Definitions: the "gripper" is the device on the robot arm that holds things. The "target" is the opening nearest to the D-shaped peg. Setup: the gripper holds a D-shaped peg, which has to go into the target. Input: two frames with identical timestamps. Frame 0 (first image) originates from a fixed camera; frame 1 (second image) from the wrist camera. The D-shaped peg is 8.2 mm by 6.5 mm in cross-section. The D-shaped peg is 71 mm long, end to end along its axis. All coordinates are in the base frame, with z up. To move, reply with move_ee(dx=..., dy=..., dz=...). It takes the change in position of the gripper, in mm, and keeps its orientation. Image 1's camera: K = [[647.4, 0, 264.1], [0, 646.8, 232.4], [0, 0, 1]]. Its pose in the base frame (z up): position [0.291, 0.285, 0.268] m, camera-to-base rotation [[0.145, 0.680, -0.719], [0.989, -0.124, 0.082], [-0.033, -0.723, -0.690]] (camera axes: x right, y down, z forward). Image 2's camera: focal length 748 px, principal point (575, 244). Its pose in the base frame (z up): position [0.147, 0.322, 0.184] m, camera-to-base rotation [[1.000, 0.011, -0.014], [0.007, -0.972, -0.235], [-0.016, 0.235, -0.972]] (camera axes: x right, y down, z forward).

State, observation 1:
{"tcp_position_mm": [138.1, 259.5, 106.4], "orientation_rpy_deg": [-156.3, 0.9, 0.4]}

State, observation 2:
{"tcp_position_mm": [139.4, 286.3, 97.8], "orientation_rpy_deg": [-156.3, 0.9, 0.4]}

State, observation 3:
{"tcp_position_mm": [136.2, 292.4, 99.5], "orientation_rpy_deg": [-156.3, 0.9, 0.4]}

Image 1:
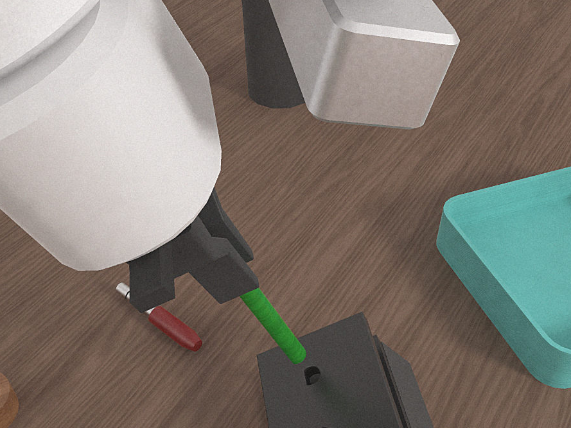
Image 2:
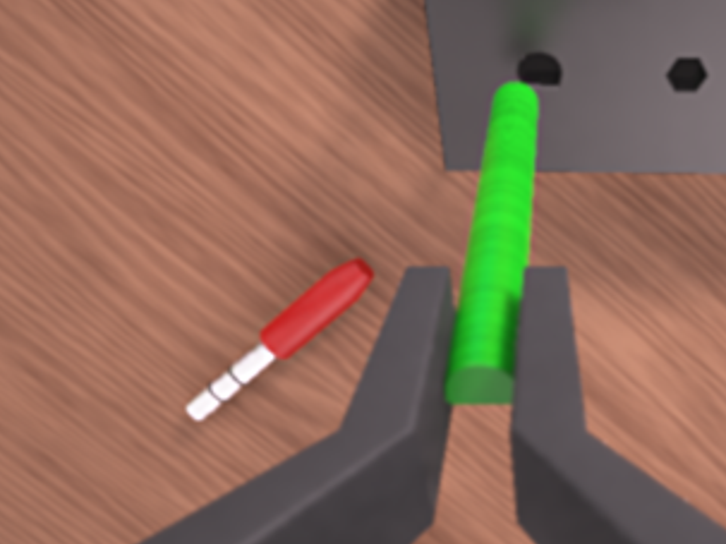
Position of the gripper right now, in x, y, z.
[136.2, 292.4, 99.5]
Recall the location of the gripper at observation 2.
[139.4, 286.3, 97.8]
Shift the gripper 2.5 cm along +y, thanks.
move_ee(dx=0.0, dy=25.0, dz=0.0)
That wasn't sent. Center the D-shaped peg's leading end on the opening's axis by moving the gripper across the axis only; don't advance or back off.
move_ee(dx=3.7, dy=0.4, dz=0.2)
